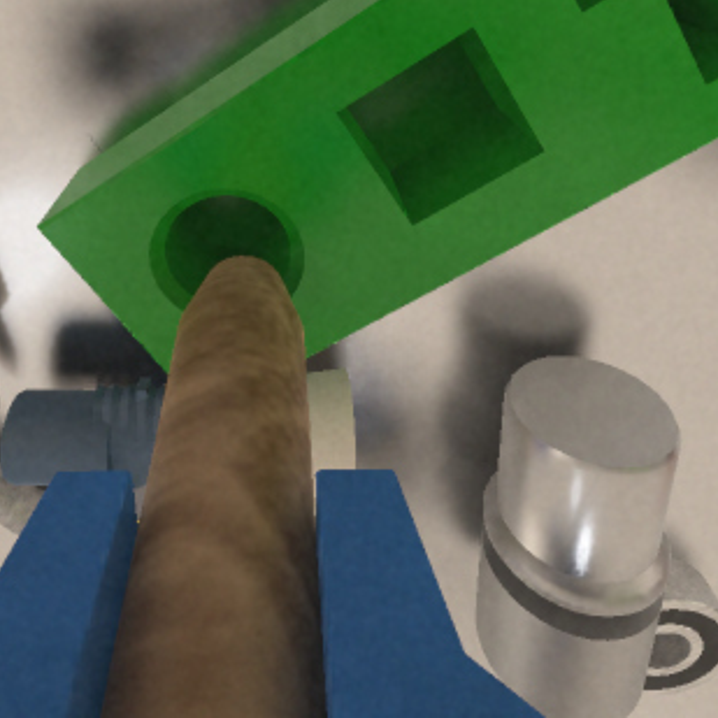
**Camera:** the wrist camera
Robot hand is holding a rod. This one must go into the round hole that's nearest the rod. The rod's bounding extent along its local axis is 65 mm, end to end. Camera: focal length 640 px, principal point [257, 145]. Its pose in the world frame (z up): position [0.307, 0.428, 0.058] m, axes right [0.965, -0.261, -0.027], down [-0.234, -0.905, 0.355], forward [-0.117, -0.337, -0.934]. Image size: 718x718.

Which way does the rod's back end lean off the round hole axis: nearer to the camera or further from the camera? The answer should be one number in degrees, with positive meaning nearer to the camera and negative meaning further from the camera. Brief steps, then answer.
Tip at [244, 288]
50 mm back along its center line: [217, 683]
If it were straight, that would be at [213, 654]
The difference has a component of 29.8 px further from the camera
At about 8.2 px/mm, that's 29.8 / 8.2 = 3.6 mm
Its back end leans asin(3.6 / 50) = 4° that way, so its tip points nearer to the camera
So: -4
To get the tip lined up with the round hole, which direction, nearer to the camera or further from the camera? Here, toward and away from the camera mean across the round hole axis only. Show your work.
Tip at [244, 288], round hole at [226, 259]
Gap along the axis ≈ 0.6 mm
Pushed straight in, it lands at [244, 286]
Its miss has a component of 24.8 px further from the camera
Scale that way ≈ 5.76 px/mm
Offset = 24.8 / 5.76 = 4.3 mm
So: Nearer
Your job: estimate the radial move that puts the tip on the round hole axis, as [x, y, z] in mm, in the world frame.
[-1.3, 5.1, 0.0]
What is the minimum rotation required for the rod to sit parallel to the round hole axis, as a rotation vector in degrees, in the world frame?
[-4, 1, 0]
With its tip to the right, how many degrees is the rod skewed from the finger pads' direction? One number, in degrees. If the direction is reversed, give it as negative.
0
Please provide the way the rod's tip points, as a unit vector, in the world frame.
[0.02, 0.07, -1.00]
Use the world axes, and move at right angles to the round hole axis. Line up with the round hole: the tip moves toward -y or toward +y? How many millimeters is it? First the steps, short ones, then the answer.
Move to the right ≈ -3.0 mm, along [0.93, -0.36, 0.00]
Move further from the camera ≈ -4.3 mm, along [-0.36, -0.93, 0.00]
y: -3.0 × -0.36 + -4.3 × -0.93 = 5.1 mm
So: +y, 5.1 mm
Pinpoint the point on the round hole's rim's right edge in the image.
[290, 266]
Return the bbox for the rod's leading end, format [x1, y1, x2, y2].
[205, 256, 283, 319]
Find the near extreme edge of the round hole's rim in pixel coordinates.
[232, 201]
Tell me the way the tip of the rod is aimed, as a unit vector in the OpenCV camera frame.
[0.02, -0.42, 0.91]
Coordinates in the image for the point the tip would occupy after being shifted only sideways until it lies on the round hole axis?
[226, 261]
